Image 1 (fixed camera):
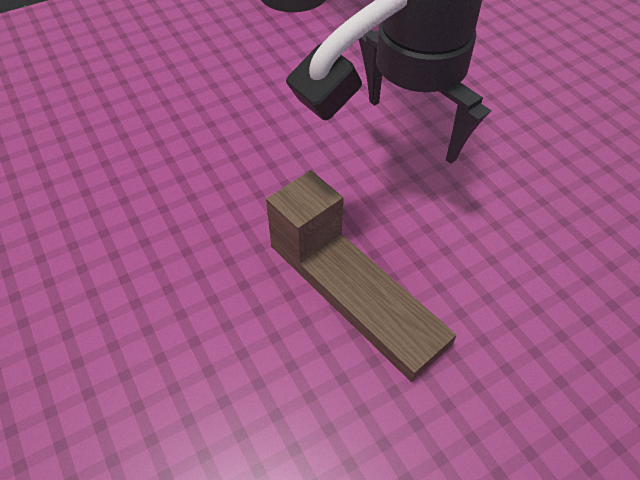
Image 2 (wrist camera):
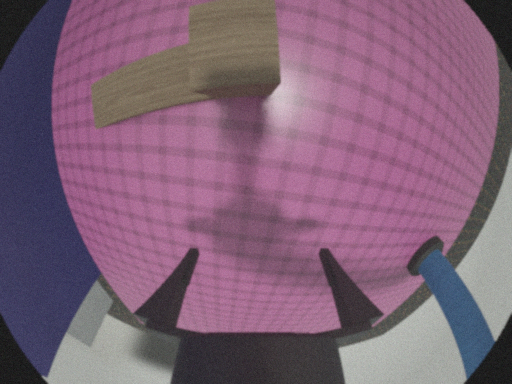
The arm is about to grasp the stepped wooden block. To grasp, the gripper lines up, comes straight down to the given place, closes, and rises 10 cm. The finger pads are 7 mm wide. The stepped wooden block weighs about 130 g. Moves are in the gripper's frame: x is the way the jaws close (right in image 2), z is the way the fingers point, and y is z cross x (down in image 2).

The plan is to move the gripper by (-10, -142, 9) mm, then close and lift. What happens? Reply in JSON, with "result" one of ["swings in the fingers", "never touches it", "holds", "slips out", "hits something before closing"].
{"result": "holds"}

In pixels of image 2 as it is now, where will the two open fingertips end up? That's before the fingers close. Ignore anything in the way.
(164, 44) and (321, 36)

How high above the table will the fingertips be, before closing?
42 mm

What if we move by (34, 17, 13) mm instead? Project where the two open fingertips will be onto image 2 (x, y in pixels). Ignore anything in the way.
(246, 256) and (345, 251)

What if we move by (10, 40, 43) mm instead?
(226, 249) and (309, 248)

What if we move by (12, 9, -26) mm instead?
(209, 287) and (340, 283)

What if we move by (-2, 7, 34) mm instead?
(208, 230) and (305, 230)
